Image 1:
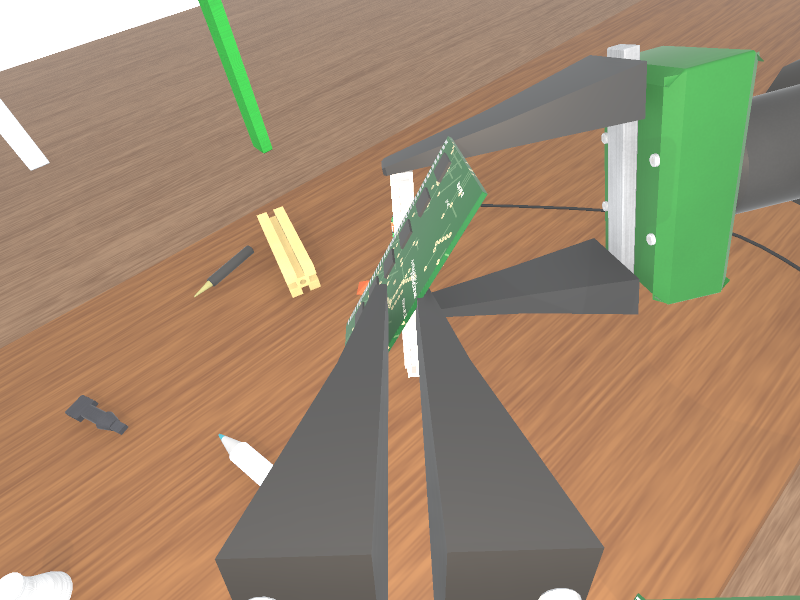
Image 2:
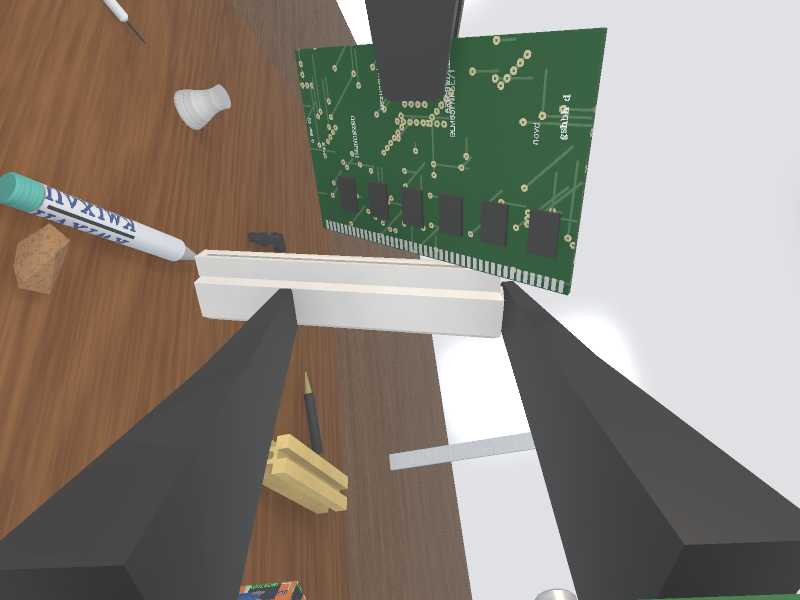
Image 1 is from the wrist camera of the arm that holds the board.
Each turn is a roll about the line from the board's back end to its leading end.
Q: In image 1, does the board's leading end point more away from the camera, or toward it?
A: Away
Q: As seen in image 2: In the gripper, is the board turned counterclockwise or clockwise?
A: Clockwise
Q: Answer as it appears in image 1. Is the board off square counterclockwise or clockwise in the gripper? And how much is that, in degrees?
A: Clockwise, 28.6°
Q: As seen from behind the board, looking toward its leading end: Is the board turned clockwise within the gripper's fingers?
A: Yes
